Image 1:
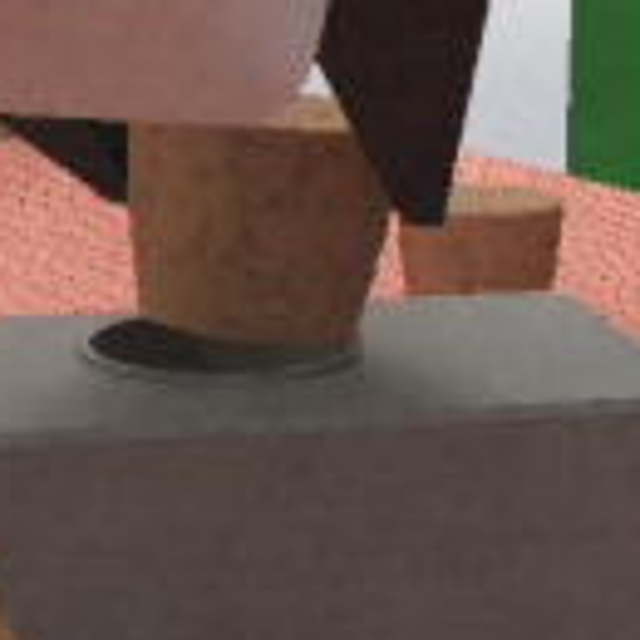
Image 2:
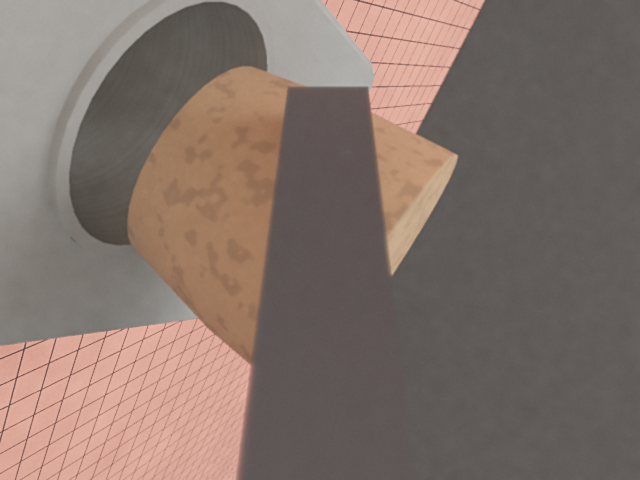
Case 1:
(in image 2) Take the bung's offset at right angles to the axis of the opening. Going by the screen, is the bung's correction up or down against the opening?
The correction is up on the screen.

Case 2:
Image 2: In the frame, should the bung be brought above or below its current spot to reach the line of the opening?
Above

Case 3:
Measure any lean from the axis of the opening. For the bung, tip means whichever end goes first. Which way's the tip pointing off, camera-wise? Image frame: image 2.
Toward the camera.

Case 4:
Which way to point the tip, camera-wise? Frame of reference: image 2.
Away from the camera.

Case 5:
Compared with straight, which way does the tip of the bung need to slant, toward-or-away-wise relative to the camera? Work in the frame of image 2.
Away from the camera

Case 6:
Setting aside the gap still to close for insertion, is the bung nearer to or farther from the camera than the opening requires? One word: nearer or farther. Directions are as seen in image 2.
farther
